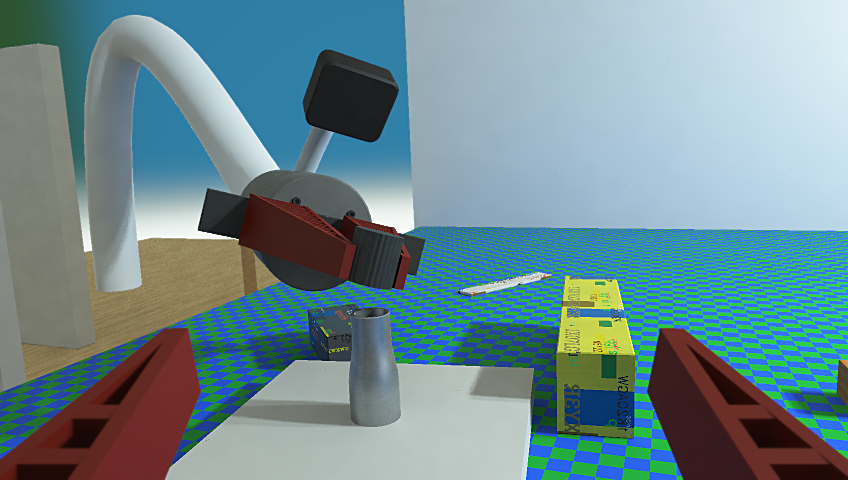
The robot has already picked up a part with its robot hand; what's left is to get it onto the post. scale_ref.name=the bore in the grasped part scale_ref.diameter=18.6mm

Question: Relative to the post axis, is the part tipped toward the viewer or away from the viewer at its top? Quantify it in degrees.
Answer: Away, 4 deg
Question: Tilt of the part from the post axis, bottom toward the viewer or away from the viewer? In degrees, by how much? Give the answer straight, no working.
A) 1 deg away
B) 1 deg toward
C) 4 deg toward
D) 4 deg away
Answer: C
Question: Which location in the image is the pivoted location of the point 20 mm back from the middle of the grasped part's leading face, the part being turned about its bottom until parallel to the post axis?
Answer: [364, 239]
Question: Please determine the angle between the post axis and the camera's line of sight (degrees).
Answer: 75 deg
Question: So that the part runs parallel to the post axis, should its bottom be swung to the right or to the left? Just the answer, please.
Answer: Right
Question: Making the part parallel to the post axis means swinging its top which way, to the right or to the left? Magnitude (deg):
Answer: Left, 17 deg
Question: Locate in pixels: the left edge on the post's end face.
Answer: [350, 313]
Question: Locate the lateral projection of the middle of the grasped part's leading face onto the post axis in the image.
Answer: [368, 282]
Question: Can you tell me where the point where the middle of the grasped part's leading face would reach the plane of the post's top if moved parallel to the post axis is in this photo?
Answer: [368, 312]
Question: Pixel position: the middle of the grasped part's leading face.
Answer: [367, 282]
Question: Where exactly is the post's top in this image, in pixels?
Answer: [370, 312]
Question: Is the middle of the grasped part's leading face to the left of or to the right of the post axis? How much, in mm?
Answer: Left, 1 mm
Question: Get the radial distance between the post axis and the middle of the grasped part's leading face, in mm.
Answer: 1 mm
